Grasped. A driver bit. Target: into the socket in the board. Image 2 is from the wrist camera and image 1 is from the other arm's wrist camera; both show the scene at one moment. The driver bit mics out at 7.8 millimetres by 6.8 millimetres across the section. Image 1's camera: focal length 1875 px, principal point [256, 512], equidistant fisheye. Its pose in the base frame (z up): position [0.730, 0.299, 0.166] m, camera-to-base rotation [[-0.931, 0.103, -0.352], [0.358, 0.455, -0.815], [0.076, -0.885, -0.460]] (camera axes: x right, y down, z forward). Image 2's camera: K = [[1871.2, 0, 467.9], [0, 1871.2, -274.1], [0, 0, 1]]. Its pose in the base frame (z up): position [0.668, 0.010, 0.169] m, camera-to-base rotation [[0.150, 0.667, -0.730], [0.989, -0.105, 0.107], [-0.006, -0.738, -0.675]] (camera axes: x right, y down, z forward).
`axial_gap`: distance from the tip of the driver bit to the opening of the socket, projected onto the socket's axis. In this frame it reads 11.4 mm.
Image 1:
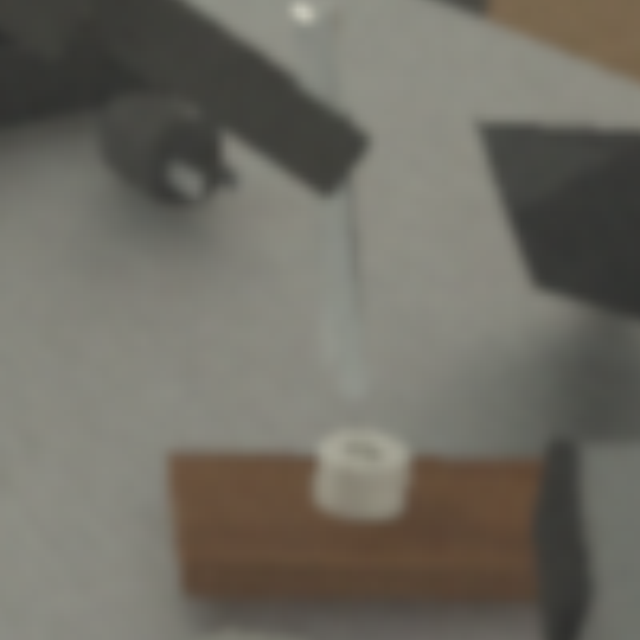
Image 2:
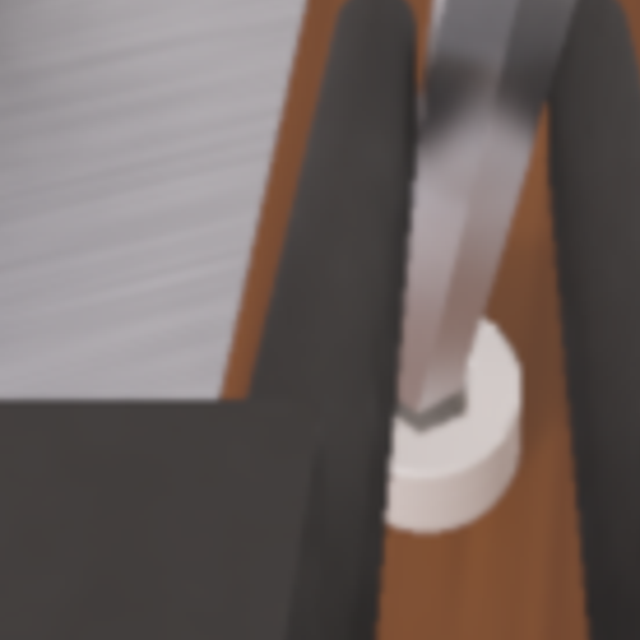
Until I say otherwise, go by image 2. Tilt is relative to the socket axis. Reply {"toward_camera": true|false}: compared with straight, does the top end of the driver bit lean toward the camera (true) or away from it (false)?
{"toward_camera": true}
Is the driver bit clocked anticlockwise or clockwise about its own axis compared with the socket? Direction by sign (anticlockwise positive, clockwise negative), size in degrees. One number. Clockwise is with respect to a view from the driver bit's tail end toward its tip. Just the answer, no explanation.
6
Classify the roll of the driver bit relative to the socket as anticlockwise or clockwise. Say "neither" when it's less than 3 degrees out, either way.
Anticlockwise
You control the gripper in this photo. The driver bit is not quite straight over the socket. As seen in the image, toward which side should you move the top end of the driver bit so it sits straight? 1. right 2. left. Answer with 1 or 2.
2
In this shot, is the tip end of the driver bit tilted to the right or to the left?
It's tilted to the left.
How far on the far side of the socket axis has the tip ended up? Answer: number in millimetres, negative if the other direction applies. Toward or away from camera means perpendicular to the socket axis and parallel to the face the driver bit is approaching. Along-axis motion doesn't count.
-4.5
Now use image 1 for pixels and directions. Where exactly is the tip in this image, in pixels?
[347, 392]
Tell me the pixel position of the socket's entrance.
[365, 449]
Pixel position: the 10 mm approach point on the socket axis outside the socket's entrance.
[370, 400]
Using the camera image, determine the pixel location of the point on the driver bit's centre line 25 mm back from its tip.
[337, 272]
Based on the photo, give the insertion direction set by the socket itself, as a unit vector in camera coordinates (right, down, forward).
[-0.08, 0.88, 0.46]
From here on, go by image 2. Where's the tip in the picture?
[418, 364]
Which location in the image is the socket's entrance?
[426, 383]
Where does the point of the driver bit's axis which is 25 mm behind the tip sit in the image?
[444, 250]
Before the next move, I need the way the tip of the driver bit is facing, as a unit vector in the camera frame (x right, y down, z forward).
[-0.09, 0.59, 0.80]
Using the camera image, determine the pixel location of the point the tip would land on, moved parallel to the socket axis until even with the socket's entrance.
[422, 433]
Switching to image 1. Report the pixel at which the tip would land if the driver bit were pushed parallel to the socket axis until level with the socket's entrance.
[341, 449]
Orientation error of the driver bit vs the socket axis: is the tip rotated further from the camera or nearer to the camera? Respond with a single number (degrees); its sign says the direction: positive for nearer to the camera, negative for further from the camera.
-9
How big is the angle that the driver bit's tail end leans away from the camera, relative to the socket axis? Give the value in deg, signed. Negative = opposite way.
-9
